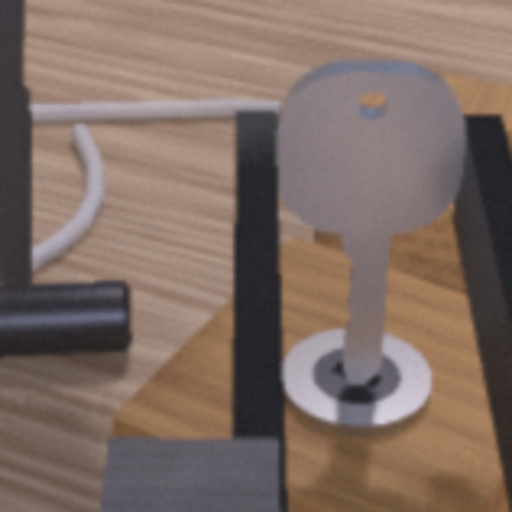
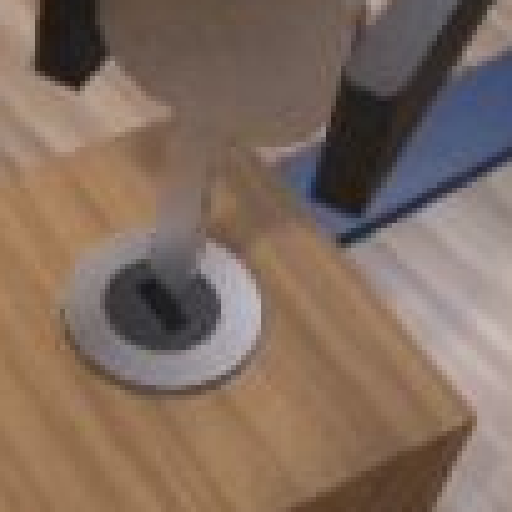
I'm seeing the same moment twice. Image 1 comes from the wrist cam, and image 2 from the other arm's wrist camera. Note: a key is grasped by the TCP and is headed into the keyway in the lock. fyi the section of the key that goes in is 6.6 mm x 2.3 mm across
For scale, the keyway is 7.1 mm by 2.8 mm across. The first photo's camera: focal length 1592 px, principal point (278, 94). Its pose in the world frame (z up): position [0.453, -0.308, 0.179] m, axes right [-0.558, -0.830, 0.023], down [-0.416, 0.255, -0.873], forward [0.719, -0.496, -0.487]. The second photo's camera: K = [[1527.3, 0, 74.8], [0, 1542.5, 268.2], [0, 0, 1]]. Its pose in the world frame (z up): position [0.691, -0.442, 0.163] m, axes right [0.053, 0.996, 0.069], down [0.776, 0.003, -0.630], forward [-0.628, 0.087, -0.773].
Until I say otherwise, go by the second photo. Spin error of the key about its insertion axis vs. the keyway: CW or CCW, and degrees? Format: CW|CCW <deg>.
CCW 31
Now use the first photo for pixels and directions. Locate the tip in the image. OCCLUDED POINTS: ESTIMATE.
(355, 379)
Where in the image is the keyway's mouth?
(356, 375)
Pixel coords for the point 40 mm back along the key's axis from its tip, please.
(370, 130)
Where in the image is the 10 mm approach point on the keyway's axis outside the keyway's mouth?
(360, 317)
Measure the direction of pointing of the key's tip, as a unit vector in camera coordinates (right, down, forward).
[-0.02, 0.87, 0.49]
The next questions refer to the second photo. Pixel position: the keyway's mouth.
(162, 304)
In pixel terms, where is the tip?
(176, 283)
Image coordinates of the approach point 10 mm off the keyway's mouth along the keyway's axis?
(173, 243)
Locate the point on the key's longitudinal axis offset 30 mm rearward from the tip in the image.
(215, 77)
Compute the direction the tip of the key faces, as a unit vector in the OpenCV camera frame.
[-0.07, 0.63, 0.77]
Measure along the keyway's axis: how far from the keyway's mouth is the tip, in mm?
1.2 mm
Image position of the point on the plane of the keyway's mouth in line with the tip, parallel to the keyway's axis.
(174, 290)
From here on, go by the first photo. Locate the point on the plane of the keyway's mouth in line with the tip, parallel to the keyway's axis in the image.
(355, 386)
